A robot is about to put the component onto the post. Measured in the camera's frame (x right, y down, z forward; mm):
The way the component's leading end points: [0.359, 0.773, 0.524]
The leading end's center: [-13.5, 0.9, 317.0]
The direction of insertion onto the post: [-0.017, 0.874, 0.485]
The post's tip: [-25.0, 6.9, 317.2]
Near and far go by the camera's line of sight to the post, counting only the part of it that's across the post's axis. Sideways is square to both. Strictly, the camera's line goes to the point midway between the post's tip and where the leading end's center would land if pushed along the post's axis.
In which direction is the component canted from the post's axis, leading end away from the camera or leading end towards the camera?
Away
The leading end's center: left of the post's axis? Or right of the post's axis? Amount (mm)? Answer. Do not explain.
Right, 11.6 mm
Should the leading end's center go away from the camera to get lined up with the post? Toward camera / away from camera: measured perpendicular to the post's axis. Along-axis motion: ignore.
No
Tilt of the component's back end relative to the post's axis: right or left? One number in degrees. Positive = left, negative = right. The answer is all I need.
22
